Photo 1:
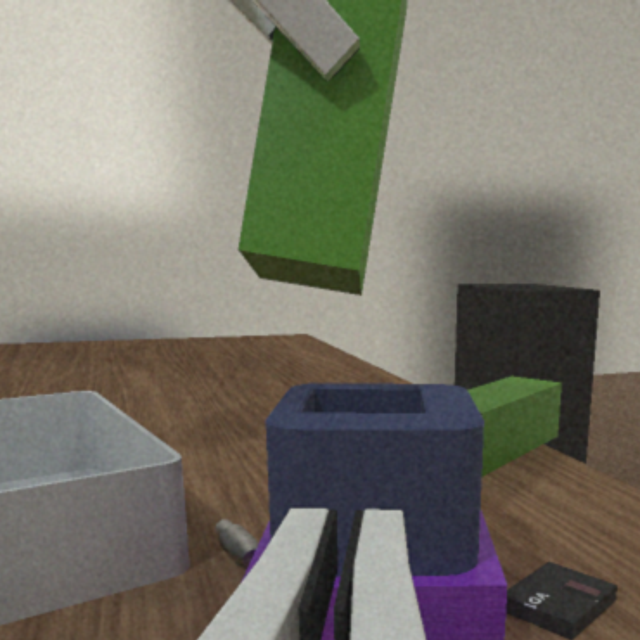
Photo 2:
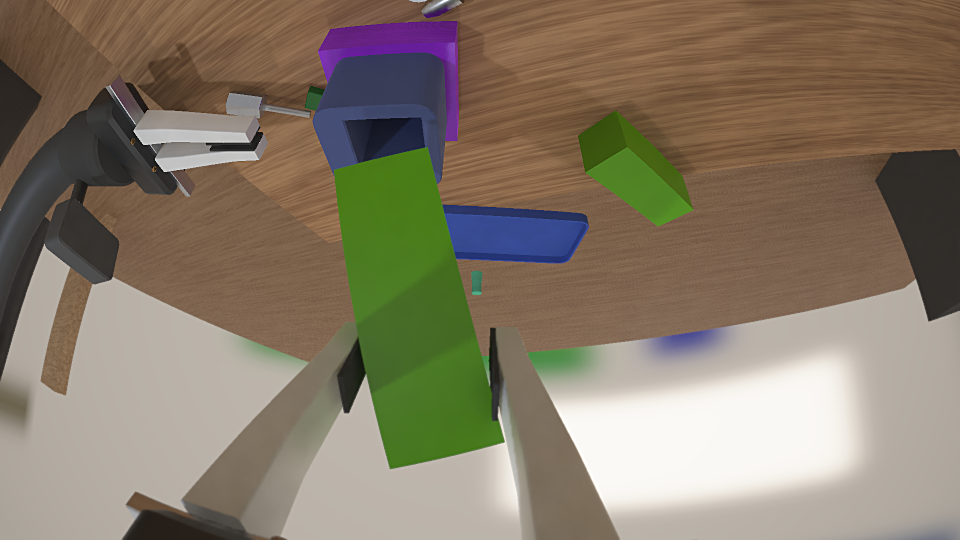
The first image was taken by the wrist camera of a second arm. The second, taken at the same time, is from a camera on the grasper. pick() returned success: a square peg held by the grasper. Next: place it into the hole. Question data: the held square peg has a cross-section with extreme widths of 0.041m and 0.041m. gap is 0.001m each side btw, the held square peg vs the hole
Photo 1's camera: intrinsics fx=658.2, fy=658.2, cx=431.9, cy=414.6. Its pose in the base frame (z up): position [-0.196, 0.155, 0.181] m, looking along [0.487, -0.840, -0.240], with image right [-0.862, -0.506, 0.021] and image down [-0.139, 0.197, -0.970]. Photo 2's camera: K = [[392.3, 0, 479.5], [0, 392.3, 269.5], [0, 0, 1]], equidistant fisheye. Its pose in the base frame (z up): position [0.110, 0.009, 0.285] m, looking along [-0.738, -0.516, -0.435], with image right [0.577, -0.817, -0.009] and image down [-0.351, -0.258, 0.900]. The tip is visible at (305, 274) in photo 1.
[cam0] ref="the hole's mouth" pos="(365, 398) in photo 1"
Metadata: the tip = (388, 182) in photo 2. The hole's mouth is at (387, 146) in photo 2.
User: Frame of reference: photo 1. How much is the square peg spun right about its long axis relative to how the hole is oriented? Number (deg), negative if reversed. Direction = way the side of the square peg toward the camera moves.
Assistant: 0
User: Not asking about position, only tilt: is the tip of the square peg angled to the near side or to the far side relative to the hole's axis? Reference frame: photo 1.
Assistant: Near side
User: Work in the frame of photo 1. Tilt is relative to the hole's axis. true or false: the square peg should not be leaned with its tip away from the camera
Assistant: false
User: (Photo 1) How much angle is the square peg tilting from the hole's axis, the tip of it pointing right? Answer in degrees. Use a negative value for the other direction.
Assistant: -10
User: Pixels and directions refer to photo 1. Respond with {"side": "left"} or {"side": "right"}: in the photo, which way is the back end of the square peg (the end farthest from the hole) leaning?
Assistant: {"side": "right"}
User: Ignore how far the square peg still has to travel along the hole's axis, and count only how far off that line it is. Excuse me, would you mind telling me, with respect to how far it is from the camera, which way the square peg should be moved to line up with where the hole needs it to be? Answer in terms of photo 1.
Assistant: Nearer the camera
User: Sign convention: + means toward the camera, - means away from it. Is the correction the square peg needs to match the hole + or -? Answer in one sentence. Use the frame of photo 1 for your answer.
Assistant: The correction is +.
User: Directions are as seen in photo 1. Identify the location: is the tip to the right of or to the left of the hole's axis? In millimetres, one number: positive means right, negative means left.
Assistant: -21.5
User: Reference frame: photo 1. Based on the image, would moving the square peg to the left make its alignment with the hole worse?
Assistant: Yes
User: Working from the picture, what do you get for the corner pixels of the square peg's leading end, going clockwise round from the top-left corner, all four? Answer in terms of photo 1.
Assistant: (237, 249), (358, 270), (361, 295), (259, 278)
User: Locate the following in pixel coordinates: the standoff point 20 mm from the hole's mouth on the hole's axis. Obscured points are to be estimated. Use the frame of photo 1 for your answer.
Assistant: (365, 345)
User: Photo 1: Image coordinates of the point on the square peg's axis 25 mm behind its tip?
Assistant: (316, 208)
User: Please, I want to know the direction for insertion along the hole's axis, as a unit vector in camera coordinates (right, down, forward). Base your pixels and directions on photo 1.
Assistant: [-0.02, 0.97, 0.24]
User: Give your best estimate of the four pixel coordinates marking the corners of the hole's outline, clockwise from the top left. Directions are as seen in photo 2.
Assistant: (344, 121), (421, 118), (427, 170), (360, 171)
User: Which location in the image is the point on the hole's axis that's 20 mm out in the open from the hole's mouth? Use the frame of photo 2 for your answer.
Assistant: (382, 172)
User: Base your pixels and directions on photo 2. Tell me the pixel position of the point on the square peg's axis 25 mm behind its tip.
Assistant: (397, 229)
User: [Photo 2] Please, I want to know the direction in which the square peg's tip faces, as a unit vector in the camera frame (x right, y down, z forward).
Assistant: [-0.26, -0.93, 0.28]
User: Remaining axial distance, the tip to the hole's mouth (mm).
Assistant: 44.4 mm
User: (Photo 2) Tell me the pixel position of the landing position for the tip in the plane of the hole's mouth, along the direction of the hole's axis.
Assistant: (400, 117)
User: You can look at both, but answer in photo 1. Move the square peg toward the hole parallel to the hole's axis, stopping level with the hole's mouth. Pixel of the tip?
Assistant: (308, 392)
